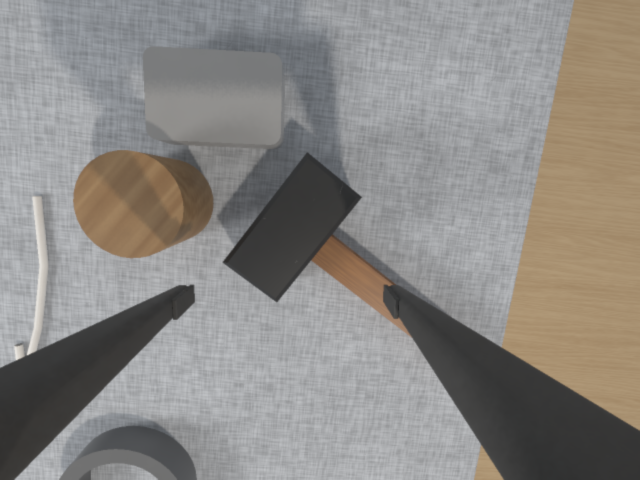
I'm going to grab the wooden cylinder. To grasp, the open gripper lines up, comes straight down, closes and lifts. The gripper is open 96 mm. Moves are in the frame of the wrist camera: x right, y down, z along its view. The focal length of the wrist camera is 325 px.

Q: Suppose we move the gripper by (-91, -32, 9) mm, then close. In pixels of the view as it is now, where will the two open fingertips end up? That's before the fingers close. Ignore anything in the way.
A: (31, 230) and (212, 230)

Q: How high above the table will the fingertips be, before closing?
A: 65 mm

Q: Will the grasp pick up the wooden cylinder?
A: No.

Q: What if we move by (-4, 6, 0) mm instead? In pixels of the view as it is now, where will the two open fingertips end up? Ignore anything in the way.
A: (187, 304) and (375, 304)

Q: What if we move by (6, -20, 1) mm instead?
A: (206, 253) and (393, 254)

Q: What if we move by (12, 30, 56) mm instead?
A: (243, 323) and (384, 322)

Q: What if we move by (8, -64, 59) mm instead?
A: (240, 186) and (378, 187)

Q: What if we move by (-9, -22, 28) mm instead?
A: (197, 248) and (359, 248)

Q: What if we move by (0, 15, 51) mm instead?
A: (224, 303) and (368, 302)

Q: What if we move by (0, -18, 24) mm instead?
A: (210, 255) and (375, 256)
